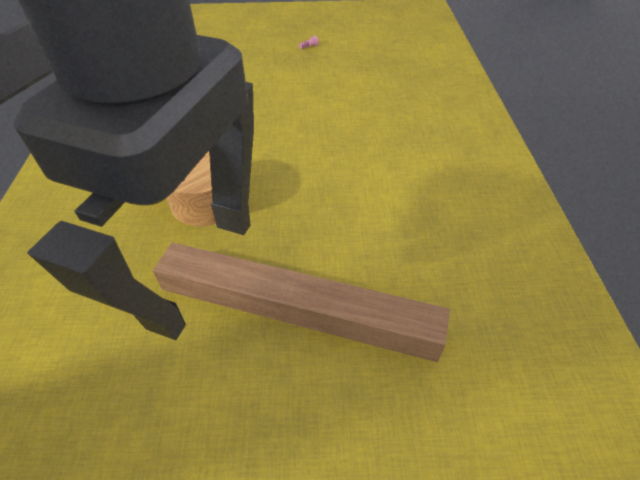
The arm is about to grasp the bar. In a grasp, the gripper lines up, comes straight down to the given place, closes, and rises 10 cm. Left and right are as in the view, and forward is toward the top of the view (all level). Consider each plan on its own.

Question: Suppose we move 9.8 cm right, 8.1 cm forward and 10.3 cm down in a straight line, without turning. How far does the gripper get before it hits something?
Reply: About 10.0 cm

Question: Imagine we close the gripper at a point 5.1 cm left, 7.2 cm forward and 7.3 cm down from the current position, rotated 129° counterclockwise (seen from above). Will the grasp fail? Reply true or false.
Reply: true

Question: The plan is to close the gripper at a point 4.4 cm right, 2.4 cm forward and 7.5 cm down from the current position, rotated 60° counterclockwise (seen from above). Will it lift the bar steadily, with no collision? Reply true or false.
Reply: false
